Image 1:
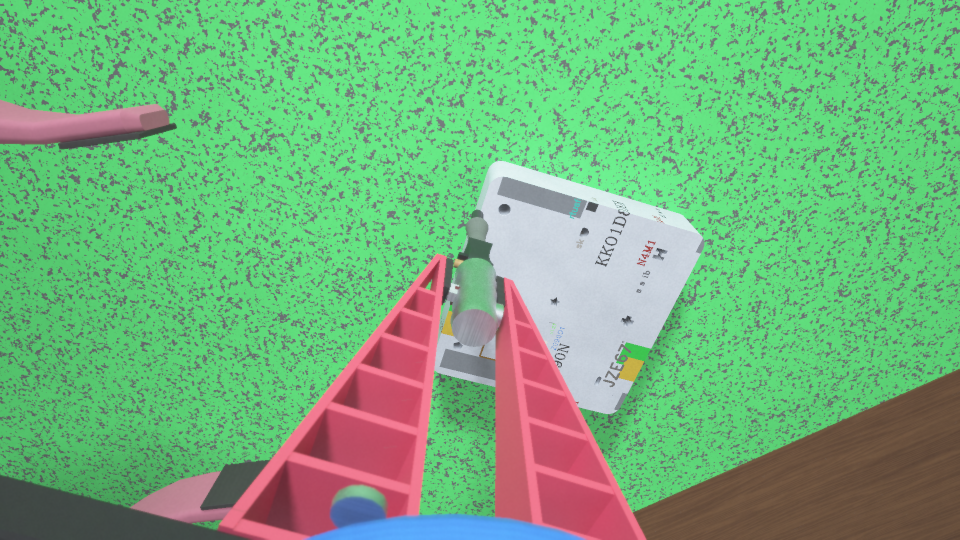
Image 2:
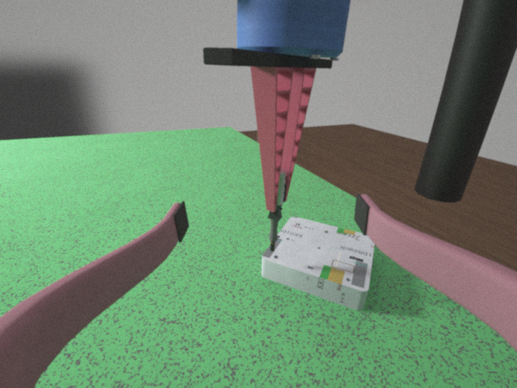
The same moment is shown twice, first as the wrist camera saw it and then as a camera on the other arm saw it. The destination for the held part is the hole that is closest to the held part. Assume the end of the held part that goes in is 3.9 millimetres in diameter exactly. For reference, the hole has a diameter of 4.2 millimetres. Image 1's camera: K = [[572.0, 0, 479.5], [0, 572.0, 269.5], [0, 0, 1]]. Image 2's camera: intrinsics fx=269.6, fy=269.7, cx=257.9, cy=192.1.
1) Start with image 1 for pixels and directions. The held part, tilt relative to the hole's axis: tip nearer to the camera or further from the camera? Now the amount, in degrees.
nearer, 1°
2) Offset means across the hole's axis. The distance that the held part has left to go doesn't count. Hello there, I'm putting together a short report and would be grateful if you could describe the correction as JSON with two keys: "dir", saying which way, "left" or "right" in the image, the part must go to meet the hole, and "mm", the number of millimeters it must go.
{"dir": "right", "mm": 9.0}
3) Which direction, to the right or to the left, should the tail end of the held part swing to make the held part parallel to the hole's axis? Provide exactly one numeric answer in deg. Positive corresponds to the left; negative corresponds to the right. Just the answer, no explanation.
-1
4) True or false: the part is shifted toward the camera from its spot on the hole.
True
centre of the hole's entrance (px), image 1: [504, 209]
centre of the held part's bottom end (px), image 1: [477, 215]
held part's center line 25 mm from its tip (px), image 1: [476, 247]
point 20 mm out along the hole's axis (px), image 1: [507, 232]
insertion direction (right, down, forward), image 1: [-0.01, -0.44, 0.90]
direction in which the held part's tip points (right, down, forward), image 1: [0.01, -0.45, 0.89]
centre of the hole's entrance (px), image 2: [276, 256]
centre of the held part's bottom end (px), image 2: [272, 250]
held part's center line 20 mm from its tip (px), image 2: [274, 228]
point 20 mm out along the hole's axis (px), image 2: [277, 236]
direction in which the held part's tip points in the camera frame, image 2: [-0.04, 0.90, 0.43]
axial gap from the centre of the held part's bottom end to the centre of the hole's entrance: 13.4 mm
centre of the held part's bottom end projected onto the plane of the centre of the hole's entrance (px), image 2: [271, 263]
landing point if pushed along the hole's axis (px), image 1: [477, 200]
